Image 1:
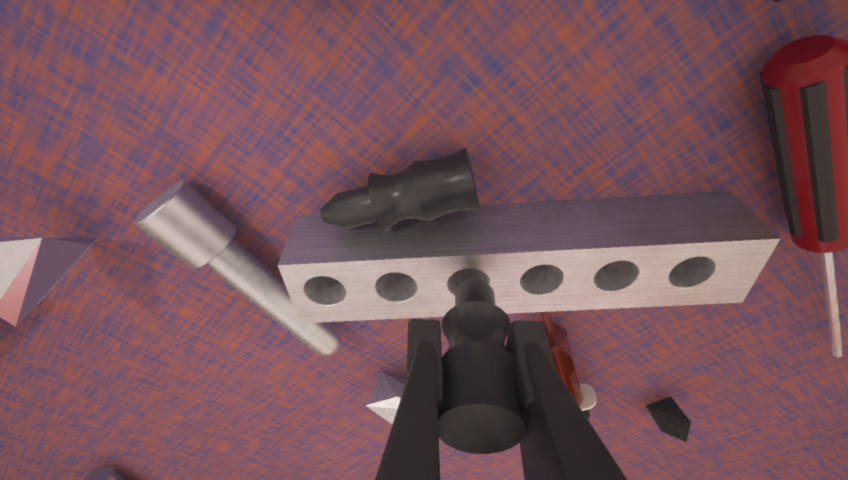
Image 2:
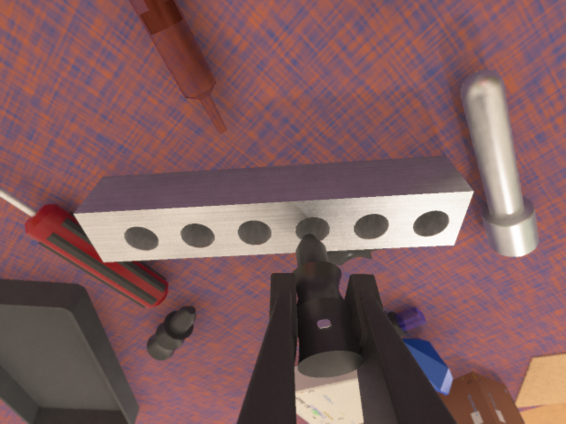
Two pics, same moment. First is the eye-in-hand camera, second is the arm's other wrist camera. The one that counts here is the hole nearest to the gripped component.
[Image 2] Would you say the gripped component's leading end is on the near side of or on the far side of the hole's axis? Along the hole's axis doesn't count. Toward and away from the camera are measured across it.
far side

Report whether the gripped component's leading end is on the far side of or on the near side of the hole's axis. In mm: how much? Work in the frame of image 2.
far side, 2.8 mm

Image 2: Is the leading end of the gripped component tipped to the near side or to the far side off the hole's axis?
near side

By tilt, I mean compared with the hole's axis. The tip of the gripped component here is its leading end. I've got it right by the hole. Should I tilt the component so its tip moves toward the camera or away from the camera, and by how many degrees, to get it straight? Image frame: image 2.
Tip away from the camera, 5°

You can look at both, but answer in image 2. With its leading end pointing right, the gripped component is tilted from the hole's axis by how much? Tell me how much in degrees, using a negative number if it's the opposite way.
-4

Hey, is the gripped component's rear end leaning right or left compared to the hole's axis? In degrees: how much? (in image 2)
right, 4 degrees

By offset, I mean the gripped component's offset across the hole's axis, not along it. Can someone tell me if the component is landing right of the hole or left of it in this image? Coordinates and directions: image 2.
It's landing left of it.

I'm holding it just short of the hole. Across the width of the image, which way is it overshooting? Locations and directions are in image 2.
To the left.
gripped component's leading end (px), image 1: (474, 281)
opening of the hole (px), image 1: (468, 284)
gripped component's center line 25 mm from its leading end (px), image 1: (476, 339)
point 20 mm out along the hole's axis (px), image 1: (473, 332)
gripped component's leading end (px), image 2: (308, 238)
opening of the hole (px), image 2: (312, 230)
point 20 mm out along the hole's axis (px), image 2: (316, 266)
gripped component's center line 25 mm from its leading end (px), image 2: (317, 289)
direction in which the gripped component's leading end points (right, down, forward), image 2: [-0.07, -0.69, 0.72]
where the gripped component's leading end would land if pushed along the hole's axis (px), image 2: (308, 235)
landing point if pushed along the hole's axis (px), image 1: (473, 277)

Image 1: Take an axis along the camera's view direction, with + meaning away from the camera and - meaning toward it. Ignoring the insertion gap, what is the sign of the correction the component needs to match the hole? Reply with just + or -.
+

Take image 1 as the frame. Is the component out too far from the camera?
No

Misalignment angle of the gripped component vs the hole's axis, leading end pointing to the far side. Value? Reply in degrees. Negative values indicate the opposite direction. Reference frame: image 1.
5

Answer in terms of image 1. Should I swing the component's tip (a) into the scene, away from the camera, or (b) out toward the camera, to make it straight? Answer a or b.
b
